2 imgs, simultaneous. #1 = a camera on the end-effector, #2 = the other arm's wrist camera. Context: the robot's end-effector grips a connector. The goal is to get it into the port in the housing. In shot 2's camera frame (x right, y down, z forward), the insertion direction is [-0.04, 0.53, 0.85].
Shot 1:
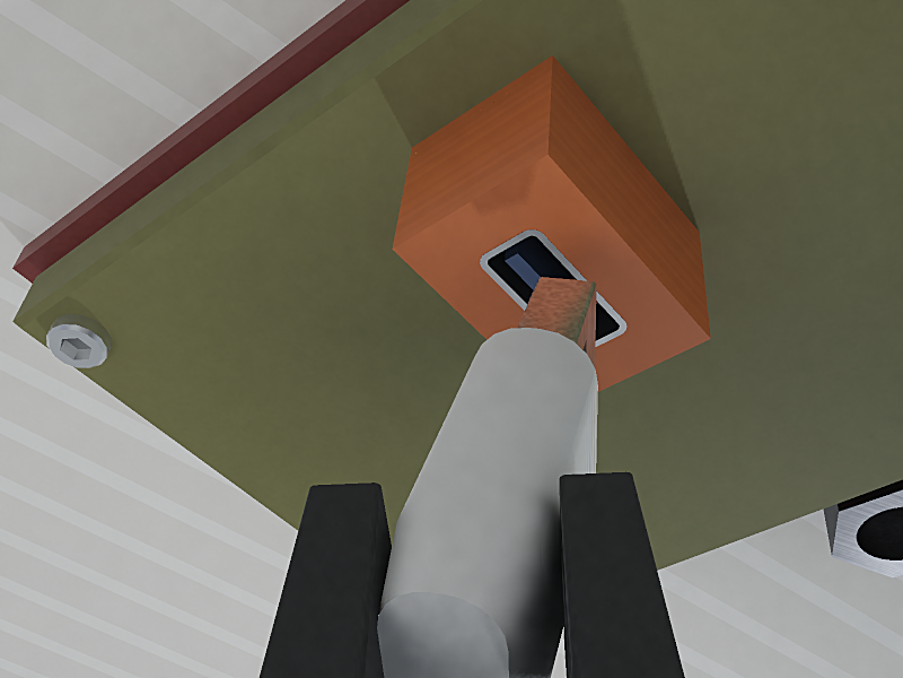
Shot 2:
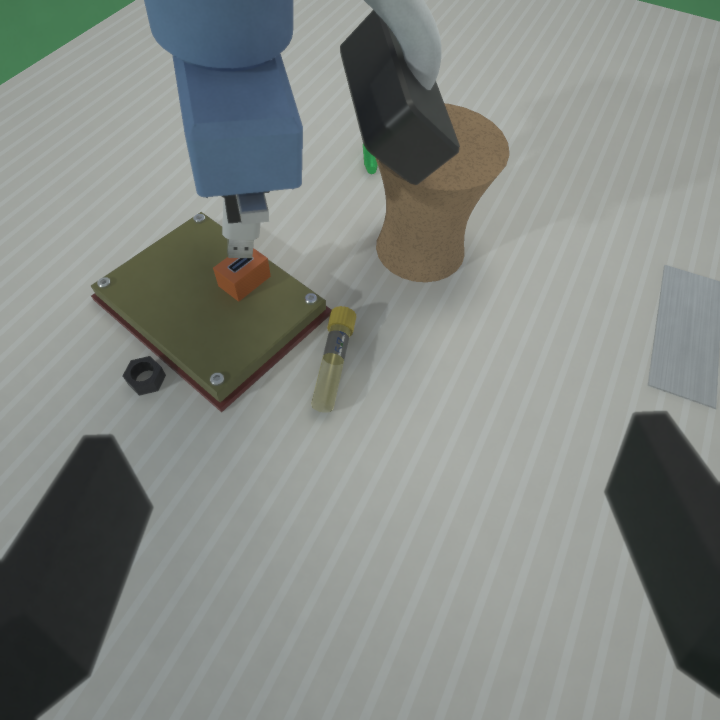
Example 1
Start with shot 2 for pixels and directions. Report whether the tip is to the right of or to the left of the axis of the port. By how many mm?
0 mm
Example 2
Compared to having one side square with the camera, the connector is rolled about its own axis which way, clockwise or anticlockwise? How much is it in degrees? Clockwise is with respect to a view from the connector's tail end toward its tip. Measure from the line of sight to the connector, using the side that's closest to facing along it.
9 degrees anticlockwise
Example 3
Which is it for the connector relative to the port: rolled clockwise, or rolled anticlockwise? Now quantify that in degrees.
35 degrees clockwise
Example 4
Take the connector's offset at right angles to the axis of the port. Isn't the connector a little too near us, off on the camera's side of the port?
Yes
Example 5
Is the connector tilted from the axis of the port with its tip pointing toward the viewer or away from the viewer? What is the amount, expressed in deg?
9 degrees toward
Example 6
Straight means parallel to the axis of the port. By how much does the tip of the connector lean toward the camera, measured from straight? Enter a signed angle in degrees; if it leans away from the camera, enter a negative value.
9°
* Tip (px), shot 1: (567, 345)
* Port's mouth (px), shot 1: (554, 294)
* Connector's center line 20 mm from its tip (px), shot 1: (511, 503)
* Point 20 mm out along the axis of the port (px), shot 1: (548, 483)
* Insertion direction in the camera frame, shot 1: [0.08, -0.69, 0.72]
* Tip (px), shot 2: (239, 255)
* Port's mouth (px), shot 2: (240, 262)
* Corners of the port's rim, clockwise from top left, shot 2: (228, 267), (246, 253), (252, 258), (234, 272)
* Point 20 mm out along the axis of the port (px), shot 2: (234, 234)
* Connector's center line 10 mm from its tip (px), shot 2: (240, 238)
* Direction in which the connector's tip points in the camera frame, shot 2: [-0.21, 0.68, 0.70]
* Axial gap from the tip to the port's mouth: 7 mm
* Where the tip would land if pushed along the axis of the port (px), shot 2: (241, 264)
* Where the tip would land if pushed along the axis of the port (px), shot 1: (568, 290)
